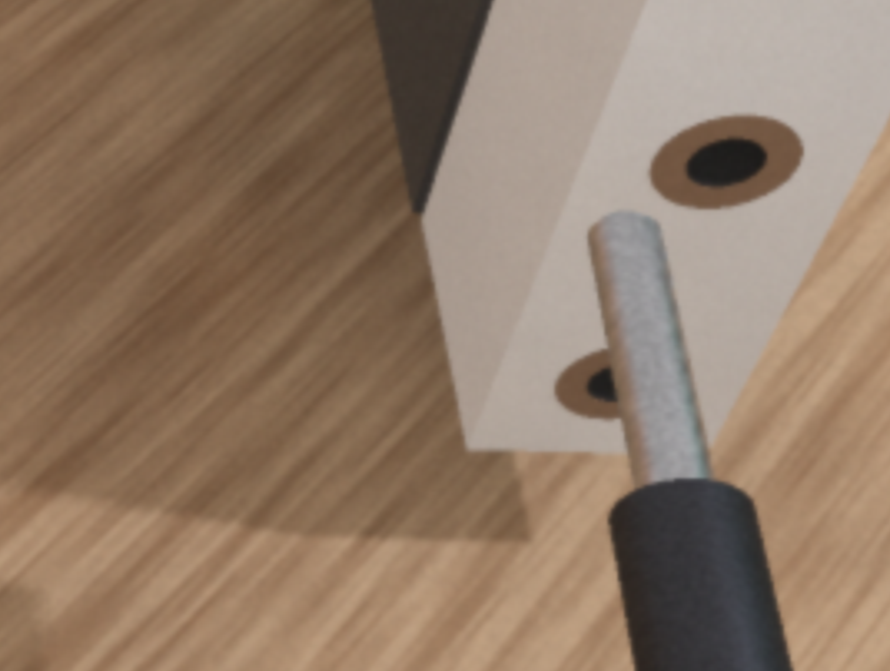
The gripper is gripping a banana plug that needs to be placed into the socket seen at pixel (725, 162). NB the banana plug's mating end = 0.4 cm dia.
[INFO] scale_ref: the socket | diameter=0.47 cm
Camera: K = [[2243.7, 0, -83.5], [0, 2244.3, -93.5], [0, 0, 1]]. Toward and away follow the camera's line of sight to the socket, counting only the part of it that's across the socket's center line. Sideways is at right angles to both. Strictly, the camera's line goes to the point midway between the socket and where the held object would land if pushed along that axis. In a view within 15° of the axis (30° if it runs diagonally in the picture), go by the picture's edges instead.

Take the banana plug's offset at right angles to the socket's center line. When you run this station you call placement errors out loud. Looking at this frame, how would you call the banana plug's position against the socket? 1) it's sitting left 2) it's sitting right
1
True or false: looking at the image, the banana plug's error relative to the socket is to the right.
False
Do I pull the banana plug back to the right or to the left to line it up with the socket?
right
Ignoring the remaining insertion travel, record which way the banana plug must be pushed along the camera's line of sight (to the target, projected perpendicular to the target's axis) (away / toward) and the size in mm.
Away, 7 mm
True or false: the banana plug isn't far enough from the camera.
True
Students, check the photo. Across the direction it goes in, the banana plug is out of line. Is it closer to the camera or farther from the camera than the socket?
Closer
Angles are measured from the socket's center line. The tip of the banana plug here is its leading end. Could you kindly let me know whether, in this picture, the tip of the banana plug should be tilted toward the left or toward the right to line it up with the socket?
The tip should be tilted toward the left.
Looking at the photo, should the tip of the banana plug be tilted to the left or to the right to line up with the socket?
To the left.
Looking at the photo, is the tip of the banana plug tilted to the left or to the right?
To the right.
